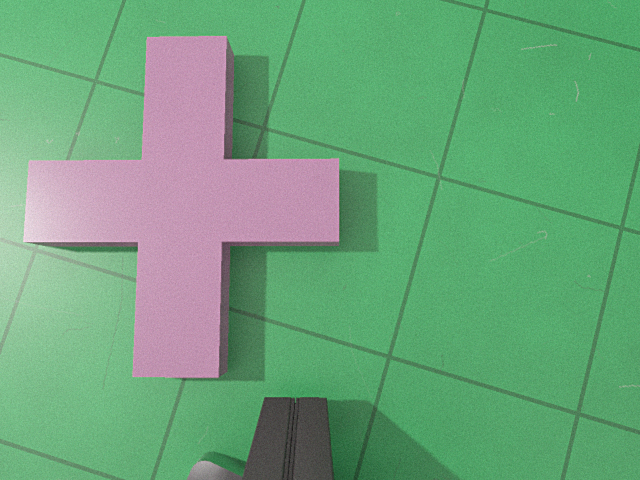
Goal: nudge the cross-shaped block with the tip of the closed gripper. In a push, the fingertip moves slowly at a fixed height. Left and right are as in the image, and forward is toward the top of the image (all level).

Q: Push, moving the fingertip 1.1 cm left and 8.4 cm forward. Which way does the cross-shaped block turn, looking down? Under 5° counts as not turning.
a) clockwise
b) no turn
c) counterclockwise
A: c
